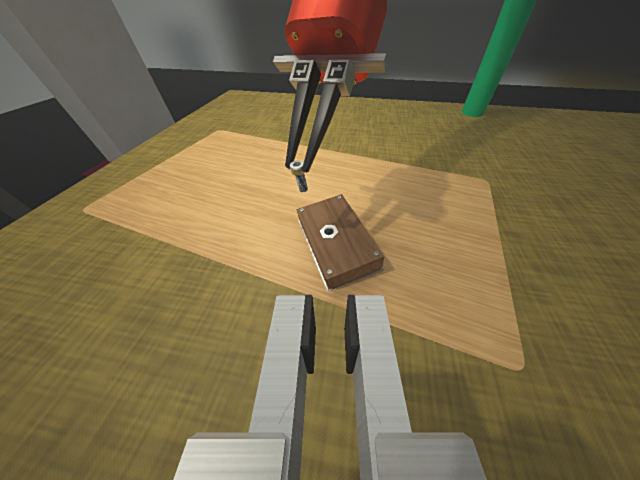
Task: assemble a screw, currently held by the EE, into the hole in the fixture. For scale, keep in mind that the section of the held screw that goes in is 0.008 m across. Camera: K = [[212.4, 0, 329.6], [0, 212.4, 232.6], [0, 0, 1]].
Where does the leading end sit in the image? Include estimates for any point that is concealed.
(303, 189)
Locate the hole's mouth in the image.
(329, 231)
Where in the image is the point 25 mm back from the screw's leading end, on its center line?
(297, 165)
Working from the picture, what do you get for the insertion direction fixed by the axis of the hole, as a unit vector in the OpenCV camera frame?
[0.09, 0.63, 0.77]
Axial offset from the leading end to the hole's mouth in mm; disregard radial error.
50.8 mm
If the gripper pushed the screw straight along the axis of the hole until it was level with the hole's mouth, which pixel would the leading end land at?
(312, 227)
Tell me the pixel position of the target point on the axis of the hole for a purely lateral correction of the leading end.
(323, 193)
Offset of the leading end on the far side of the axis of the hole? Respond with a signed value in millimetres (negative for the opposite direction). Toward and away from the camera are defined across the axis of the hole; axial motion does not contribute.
+9.2
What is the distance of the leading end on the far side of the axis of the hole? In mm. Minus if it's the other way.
+9.2
